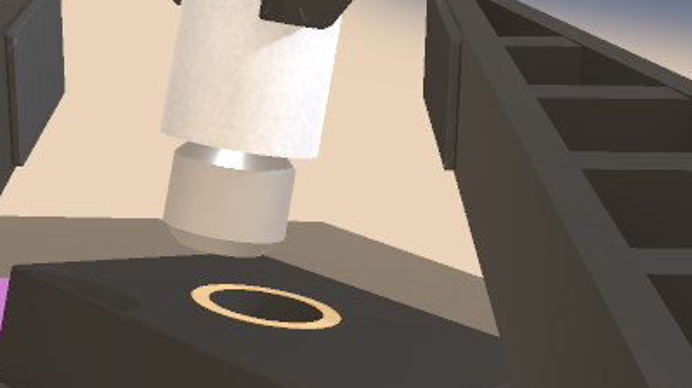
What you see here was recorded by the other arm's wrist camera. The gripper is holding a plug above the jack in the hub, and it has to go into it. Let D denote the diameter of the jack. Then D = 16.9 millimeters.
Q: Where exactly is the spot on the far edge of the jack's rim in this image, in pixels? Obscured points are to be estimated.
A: (267, 292)
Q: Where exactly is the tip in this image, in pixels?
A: (220, 246)
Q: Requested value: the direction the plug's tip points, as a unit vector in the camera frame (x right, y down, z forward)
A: [-0.17, 0.99, -0.02]
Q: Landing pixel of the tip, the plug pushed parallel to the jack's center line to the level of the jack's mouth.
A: (207, 320)
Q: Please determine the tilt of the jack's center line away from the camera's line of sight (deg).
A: 76.6°
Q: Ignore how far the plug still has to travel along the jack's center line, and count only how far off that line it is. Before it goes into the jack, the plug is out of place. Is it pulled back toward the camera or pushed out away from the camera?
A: Pulled back
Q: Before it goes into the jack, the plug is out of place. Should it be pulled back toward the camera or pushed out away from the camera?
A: Pushed out
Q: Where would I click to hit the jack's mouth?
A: (266, 305)
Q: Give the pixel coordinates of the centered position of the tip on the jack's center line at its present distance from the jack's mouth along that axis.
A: (278, 237)
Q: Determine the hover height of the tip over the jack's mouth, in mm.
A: 10.0 mm
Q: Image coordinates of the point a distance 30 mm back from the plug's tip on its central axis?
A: (259, 24)
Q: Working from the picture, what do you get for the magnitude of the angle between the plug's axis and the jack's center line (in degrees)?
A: 0.0°
